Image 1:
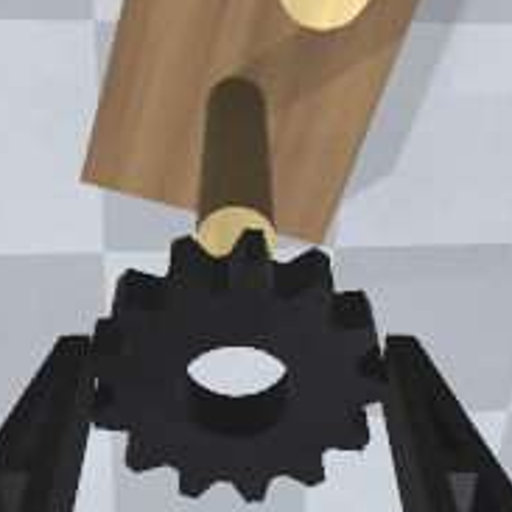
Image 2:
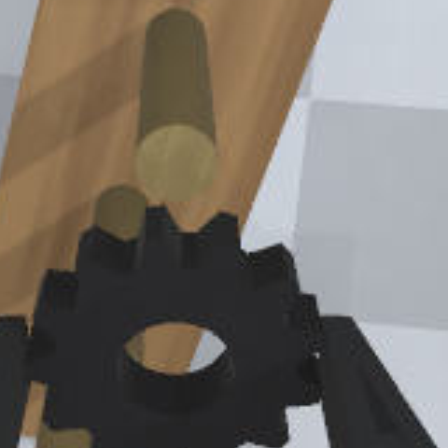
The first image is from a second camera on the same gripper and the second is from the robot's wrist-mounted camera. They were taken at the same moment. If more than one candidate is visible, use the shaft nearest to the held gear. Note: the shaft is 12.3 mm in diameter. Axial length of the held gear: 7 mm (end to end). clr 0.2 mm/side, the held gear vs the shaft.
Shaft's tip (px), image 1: [235, 243]
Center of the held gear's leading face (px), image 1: [236, 352]
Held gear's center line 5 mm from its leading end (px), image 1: [236, 379]
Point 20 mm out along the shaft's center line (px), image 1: [235, 317]
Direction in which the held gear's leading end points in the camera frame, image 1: [0.00, -0.50, 0.87]
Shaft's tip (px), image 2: [176, 163]
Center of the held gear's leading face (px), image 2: [175, 330]
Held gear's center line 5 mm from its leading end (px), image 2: [175, 357]
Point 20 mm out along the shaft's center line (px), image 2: [176, 232]
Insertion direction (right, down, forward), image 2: [0.00, -0.50, 0.87]
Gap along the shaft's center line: 34.4 mm
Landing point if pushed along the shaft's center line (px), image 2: [175, 193]
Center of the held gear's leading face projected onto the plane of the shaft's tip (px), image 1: [236, 214]
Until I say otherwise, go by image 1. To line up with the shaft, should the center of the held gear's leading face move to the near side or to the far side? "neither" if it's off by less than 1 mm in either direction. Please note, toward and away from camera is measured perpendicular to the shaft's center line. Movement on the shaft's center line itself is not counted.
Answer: Far side
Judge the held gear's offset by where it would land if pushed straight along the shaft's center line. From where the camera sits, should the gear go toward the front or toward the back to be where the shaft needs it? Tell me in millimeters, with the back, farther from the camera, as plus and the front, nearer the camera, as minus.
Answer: +4.8 mm
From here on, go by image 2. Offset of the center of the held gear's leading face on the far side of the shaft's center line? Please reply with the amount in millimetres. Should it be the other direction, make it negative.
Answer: 4.8
